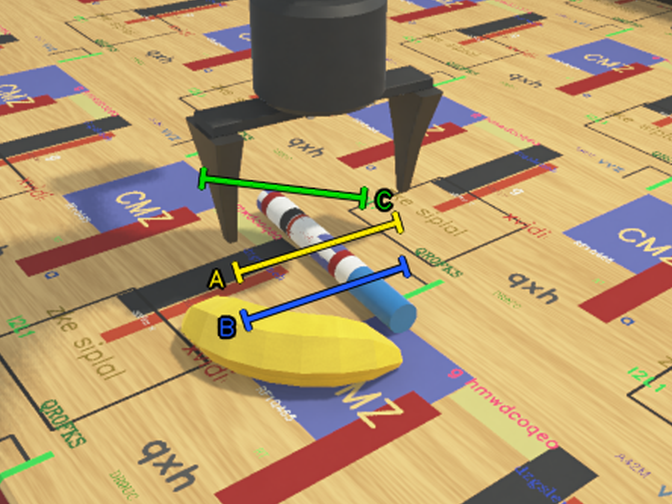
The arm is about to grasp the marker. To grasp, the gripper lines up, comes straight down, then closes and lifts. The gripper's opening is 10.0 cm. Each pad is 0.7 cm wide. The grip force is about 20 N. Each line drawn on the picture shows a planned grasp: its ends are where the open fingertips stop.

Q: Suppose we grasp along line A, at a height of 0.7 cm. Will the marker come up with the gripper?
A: Yes
